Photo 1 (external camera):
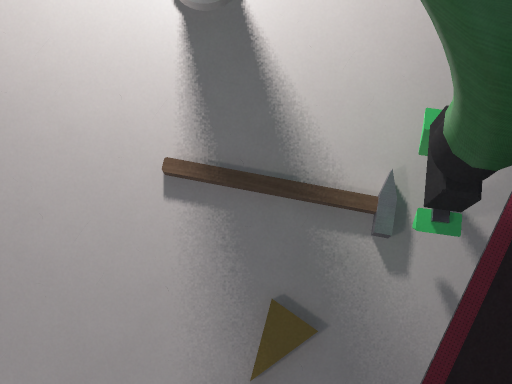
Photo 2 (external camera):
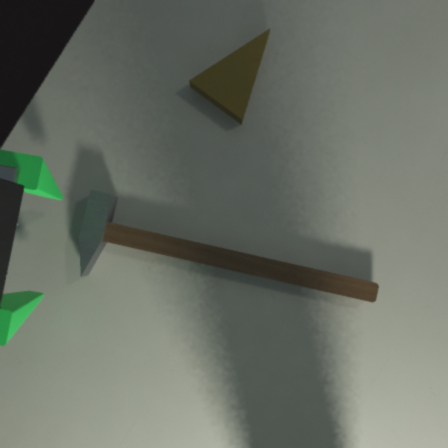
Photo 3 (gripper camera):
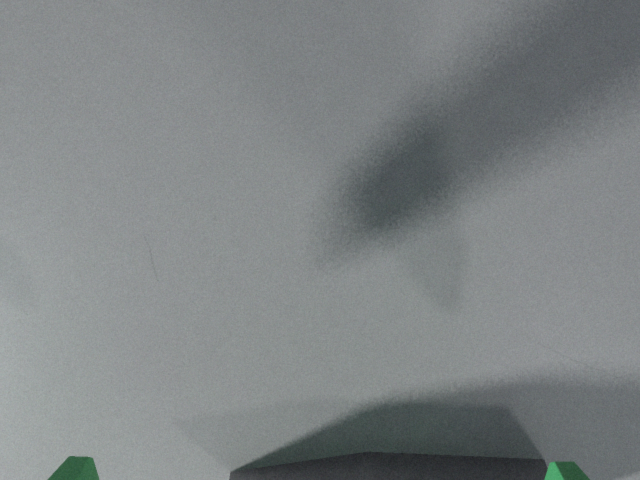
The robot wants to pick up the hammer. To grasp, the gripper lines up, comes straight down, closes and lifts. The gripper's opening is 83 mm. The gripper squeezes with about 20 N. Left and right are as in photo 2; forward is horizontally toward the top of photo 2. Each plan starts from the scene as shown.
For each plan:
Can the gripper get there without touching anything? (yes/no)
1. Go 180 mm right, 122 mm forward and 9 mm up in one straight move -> yes
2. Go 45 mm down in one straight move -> no
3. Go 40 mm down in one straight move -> no
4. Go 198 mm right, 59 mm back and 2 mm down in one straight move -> yes
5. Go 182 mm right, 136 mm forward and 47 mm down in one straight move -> no
